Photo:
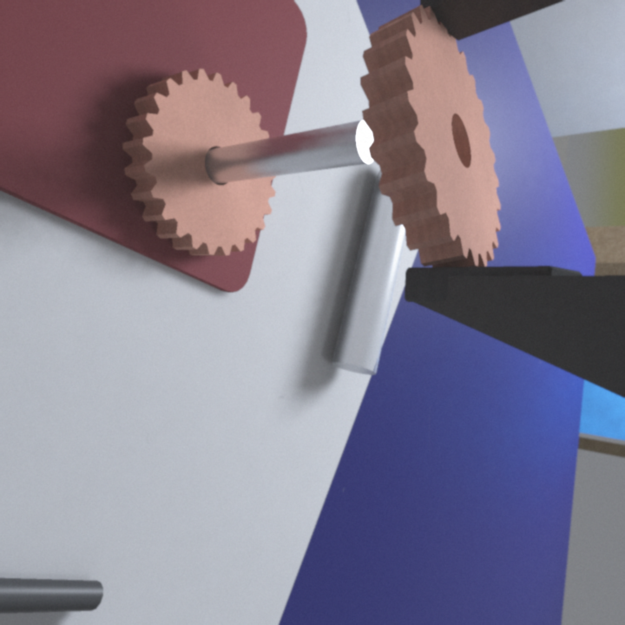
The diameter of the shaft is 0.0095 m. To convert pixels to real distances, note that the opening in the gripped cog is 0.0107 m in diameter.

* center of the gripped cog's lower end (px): (422, 154)
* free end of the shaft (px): (367, 141)
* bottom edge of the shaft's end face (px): (369, 163)
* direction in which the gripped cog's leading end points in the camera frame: [-0.81, 0.13, 0.58]
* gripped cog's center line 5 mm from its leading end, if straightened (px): (446, 151)
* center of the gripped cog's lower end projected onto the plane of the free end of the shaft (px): (361, 162)

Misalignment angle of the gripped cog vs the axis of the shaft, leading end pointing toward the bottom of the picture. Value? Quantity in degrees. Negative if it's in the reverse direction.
+10.4

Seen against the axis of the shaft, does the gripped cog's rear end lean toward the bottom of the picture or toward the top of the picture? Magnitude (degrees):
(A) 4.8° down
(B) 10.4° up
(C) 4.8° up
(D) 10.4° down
B

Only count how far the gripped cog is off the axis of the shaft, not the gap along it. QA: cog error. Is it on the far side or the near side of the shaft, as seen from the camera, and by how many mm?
Near side, 3.6 mm

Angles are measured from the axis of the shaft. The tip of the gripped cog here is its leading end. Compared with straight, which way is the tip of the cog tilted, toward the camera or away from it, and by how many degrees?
Toward the camera, 3.9°

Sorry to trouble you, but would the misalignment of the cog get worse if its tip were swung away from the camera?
No
